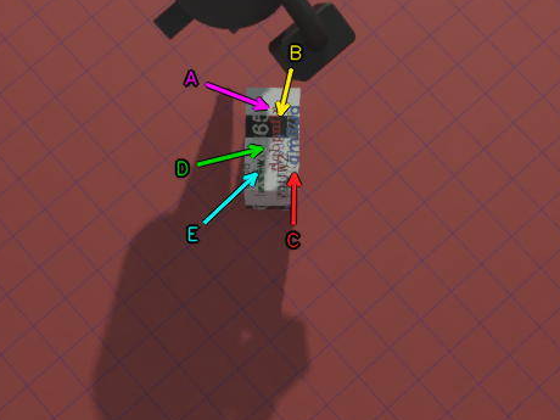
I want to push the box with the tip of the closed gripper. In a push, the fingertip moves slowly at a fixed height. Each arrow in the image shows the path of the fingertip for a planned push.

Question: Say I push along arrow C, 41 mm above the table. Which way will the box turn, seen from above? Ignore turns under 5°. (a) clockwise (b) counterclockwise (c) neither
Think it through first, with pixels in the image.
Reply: The push goes from (293, 223) to (294, 175).
In the image, it goes mostly up.
The center of mass is at (272, 150).
The push's line passes right of the center of mass.
Pushing up, right of the center of mass, turns it counterclockwise.
Answer: b
